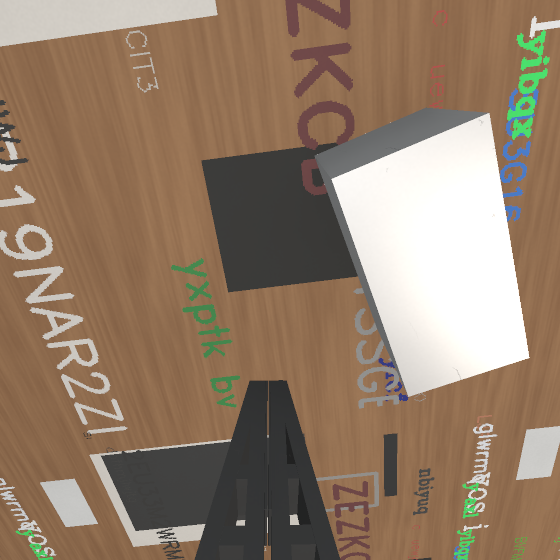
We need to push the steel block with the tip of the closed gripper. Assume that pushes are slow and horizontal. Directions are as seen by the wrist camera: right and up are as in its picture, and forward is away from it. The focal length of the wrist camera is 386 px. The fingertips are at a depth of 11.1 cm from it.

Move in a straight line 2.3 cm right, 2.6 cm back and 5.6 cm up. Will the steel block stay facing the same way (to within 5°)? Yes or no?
No

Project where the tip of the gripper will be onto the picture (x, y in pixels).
[369, 178]

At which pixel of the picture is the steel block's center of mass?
[417, 252]

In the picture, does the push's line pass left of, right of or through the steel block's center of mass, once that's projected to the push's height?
Left of it
